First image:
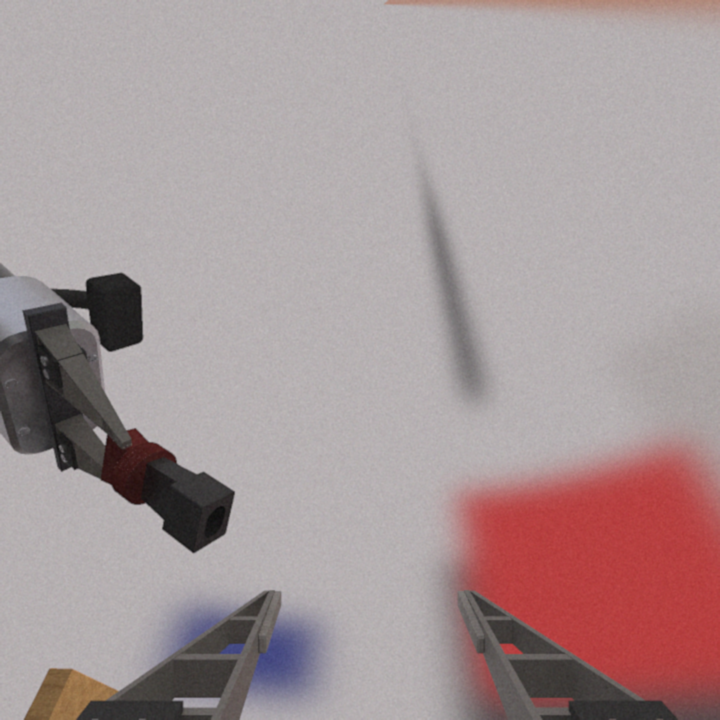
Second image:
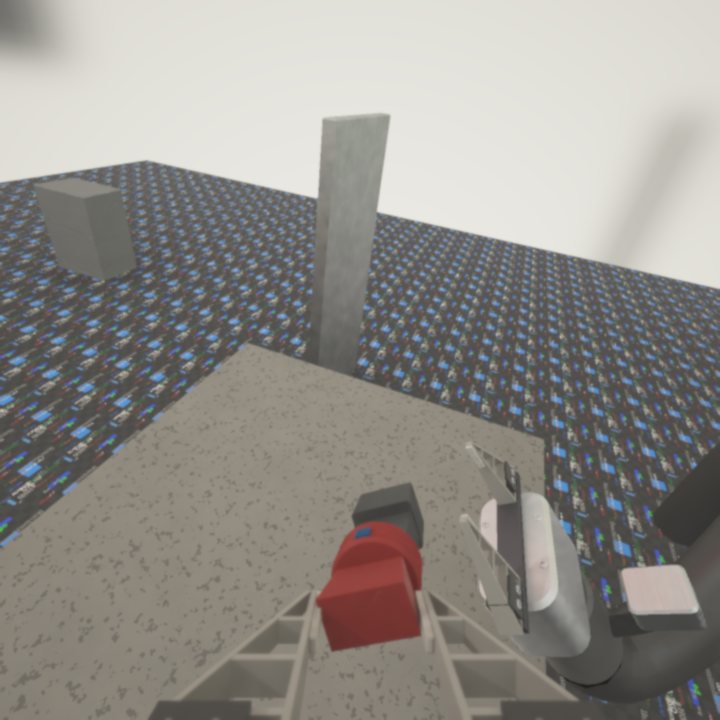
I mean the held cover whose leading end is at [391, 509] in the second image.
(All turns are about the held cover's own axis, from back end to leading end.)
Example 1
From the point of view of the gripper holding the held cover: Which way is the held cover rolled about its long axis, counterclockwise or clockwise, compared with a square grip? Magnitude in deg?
counterclockwise, 17.8°

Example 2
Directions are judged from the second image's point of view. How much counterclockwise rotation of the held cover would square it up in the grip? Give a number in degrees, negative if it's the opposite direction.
-17.8

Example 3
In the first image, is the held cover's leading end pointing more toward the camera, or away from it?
toward

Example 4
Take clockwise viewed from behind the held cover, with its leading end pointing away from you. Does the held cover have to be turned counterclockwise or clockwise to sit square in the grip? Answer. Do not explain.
clockwise

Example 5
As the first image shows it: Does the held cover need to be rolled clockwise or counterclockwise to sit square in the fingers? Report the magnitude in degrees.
counterclockwise, 17.8°
